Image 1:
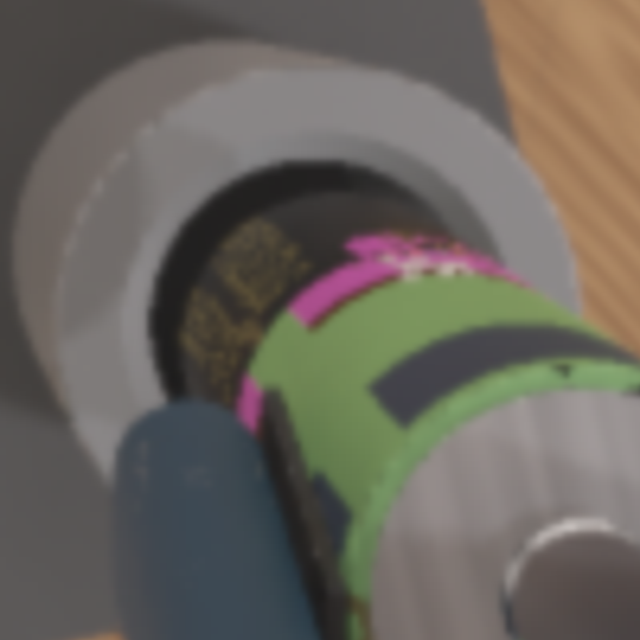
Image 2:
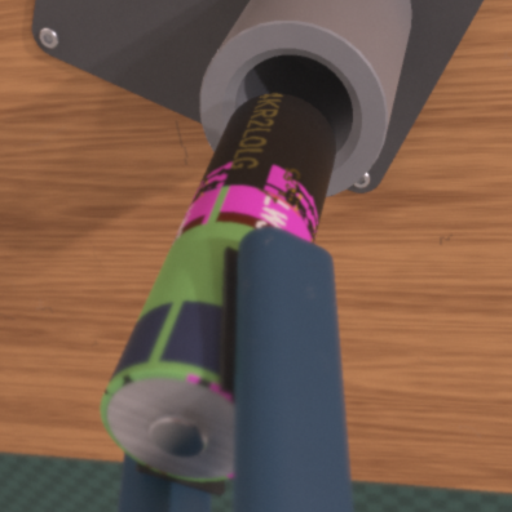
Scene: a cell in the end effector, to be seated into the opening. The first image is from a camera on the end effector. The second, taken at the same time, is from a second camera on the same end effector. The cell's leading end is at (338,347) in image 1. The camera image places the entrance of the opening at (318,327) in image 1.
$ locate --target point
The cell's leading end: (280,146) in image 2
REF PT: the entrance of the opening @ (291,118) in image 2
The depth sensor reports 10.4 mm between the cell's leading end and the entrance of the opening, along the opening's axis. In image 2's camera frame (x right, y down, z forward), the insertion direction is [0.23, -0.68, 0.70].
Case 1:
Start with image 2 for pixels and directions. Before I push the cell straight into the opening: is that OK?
Yes. It's lined up and straight, so guide it straight in.
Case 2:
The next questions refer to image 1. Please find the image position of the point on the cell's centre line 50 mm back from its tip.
(489,503)
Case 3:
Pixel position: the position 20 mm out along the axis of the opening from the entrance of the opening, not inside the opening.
(365,364)
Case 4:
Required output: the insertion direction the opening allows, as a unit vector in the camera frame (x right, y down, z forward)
[0.01, -0.04, 1.00]
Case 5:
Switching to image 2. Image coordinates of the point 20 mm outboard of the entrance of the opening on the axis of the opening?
(269,171)
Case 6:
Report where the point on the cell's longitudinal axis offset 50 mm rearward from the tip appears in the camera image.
(217,325)
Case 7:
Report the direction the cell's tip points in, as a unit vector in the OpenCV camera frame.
[0.20, -0.70, 0.69]
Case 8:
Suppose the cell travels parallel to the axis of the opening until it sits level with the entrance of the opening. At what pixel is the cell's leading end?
(290,120)
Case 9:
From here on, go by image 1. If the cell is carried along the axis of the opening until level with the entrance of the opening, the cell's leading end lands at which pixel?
(314,328)
